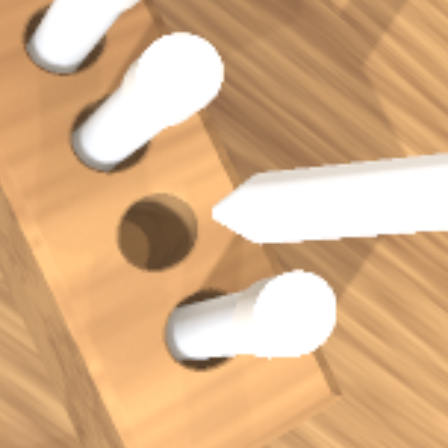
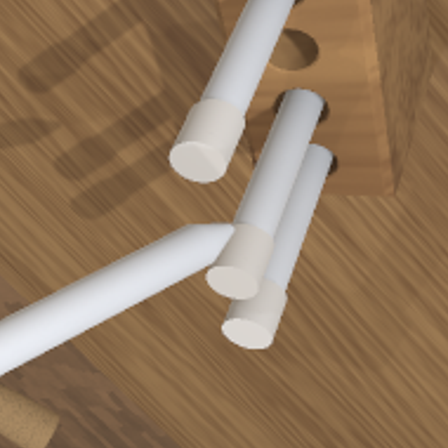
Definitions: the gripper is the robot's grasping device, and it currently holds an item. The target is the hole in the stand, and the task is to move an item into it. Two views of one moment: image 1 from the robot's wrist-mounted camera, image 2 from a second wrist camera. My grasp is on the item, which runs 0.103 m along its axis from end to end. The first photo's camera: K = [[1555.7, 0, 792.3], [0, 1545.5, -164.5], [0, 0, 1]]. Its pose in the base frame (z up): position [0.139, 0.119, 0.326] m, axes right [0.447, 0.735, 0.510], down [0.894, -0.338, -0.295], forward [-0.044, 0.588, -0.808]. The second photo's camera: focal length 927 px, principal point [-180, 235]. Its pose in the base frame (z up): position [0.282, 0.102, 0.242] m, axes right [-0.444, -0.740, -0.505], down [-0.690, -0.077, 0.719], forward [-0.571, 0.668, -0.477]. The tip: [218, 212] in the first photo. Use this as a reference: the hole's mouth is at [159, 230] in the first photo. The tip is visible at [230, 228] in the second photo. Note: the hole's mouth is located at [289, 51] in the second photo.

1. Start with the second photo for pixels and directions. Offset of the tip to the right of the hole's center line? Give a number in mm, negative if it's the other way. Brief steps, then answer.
Tip at [230, 228], hole at [289, 51]
Gap along the axis ≈ 58.4 mm
Pushed straight in, it lands at [304, 46]
Its miss has a component of 12.7 px to the right
Scale that way ≈ 4.68 px/mm
Offset = 12.7 / 4.68 = 2.7 mm
=> 2.7

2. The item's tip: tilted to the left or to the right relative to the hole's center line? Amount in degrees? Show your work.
Tip at [230, 228]
50 mm back along its center line: [24, 335]
If it were straight, that would be at [145, 433]
The difference has a component of 150.1 px to the left
At about 5.8 px/mm, that's 150.1 / 5.8 = 25.9 mm
Its rear end leans asin(25.9 / 50) = 31° that way, so its tip points to the right
=> right, 31°

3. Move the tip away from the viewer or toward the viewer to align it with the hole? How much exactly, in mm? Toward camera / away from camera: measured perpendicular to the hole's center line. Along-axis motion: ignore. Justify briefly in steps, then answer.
Tip at [230, 228], hole at [289, 51]
Gap along the axis ≈ 58.4 mm
Pushed straight in, it lands at [304, 46]
Its miss has a component of 8.8 px toward the viewer
Scale that way ≈ 3.53 px/mm
Offset = 8.8 / 3.53 = 2.5 mm
=> away, 2.5 mm

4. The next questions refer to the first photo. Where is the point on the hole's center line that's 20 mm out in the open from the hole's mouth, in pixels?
[183, 219]

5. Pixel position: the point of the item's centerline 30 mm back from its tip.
[397, 195]

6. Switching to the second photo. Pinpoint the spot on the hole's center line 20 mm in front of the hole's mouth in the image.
[265, 107]

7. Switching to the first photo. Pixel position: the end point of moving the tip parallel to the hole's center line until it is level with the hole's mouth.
[141, 247]
